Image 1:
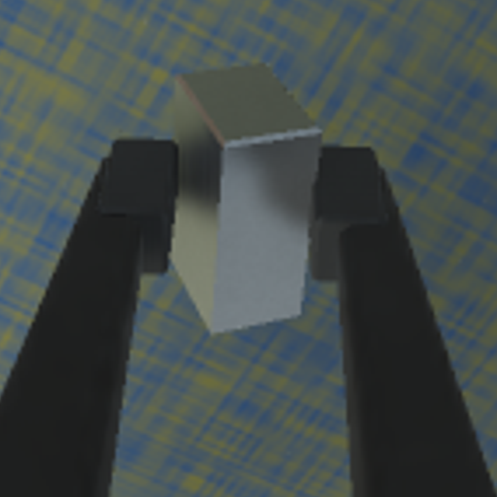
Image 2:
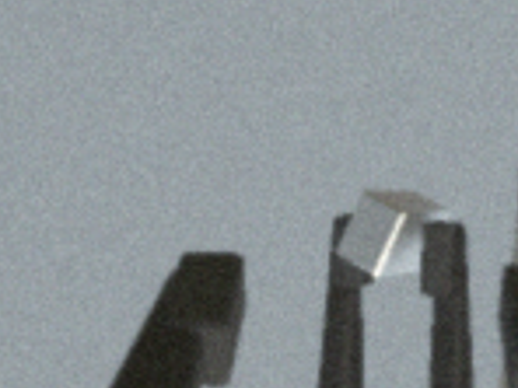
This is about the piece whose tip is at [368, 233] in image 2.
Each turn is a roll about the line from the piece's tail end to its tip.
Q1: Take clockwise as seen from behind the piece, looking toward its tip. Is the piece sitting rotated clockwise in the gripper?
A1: No
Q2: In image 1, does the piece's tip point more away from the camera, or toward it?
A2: Away
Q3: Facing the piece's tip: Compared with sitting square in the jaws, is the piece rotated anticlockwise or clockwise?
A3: Clockwise
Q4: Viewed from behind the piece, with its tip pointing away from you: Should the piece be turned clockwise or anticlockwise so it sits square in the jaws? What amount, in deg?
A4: Clockwise, 23 degrees
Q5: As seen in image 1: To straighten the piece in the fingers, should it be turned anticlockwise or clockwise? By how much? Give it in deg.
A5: Clockwise, 23 degrees
